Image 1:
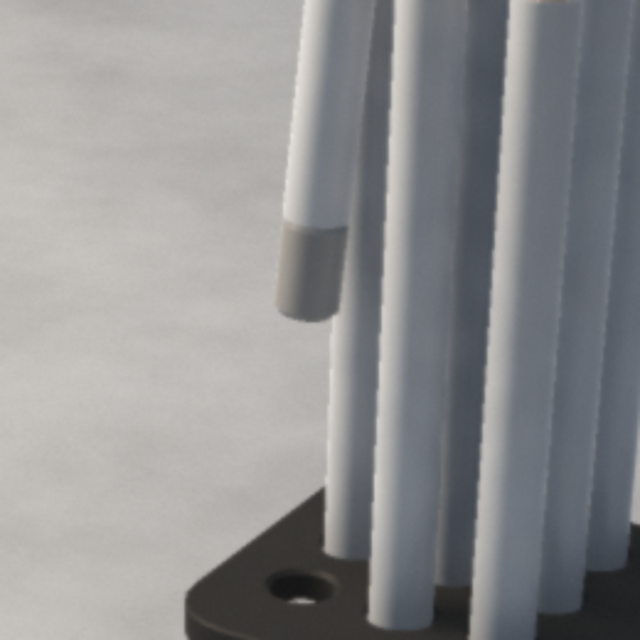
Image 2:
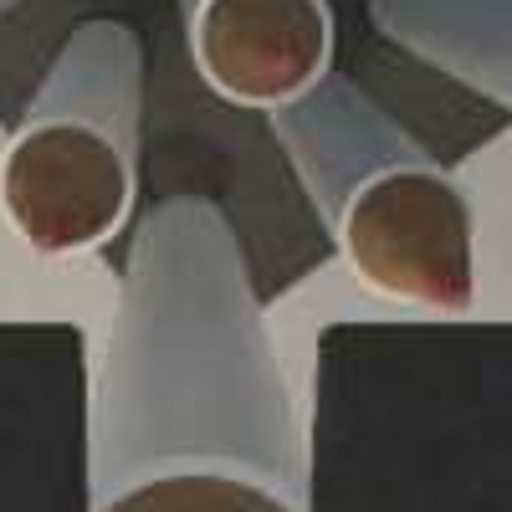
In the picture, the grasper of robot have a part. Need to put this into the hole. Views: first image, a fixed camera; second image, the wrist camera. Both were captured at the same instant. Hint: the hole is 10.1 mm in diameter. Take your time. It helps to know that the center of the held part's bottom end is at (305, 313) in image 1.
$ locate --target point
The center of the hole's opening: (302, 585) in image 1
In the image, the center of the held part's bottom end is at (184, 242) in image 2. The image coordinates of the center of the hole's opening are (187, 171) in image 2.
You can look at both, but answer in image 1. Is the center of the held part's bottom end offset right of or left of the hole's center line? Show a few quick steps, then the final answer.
Leading end at (305, 313), hole at (302, 585)
Gap along the axis ≈ 43.6 mm
Pushed straight in, it lands at (297, 582)
Its miss has a component of 5.2 px left
Scale that way ≈ 6.57 px/mm
Offset = 5.2 / 6.57 = 0.8 mm
Final answer: left
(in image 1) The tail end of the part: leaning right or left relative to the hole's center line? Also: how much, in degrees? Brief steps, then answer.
Leading end at (305, 313)
30 mm back along its center line: (328, 108)
If it were straight, that would be at (311, 110)
The difference has a component of 16.7 px right
At about 7.16 px/mm, that's 16.7 / 7.16 = 2.3 mm
Its tail end leans asin(2.3 / 30) = 4° that way, so its leading end points left
Final answer: 4° right
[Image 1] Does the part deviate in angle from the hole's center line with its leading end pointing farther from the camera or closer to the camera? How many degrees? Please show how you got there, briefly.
If it were straight, the part would be seen about 68° from end-on
It's seen about 71° from end-on
Its tail end leans 71 - 68 = 3° farther from the camera, so its leading end points closer to the camera
Final answer: 3° closer
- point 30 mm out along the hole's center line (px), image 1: (308, 402)
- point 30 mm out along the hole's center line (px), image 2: (192, 214)
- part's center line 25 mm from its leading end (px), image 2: (185, 270)
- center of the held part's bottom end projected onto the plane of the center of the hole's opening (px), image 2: (178, 175)
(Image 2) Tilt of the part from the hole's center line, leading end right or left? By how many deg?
1° right
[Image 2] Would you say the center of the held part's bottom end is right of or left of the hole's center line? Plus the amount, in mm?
1.0 mm left
